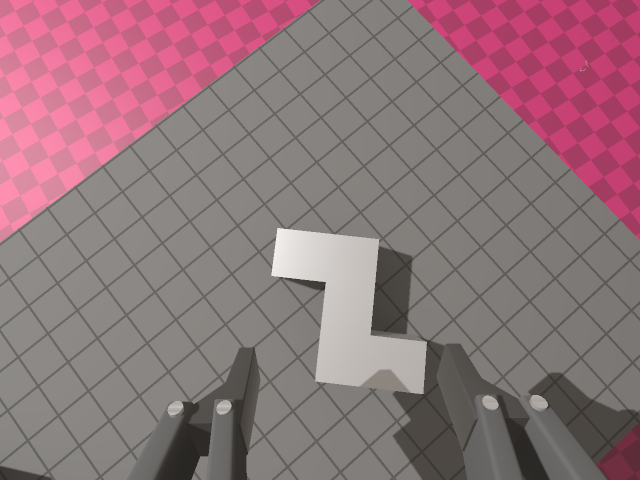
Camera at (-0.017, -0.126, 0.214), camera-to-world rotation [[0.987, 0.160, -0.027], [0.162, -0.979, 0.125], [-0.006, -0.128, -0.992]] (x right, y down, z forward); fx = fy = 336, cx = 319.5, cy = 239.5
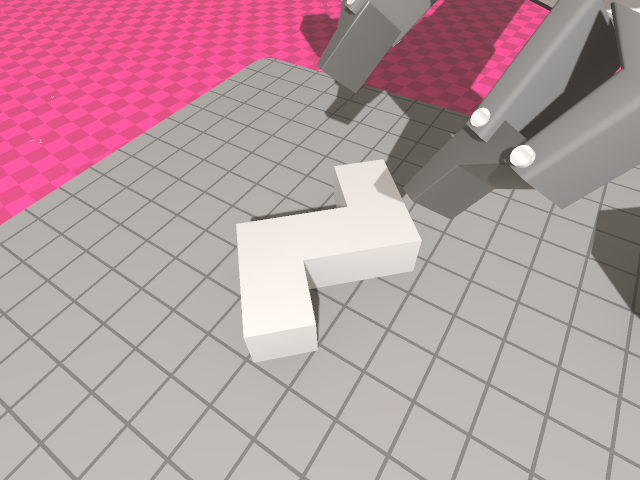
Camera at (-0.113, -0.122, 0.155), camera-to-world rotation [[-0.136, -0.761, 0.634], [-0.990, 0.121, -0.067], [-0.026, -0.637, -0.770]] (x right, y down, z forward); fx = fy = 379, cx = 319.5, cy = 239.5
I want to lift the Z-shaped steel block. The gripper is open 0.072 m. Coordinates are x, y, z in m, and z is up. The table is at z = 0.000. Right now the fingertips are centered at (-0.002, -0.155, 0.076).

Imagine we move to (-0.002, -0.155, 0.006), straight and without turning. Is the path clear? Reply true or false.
false

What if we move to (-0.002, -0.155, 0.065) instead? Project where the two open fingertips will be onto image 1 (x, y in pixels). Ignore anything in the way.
(262, 358) and (431, 355)

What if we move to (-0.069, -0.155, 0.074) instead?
(96, 334) and (273, 331)
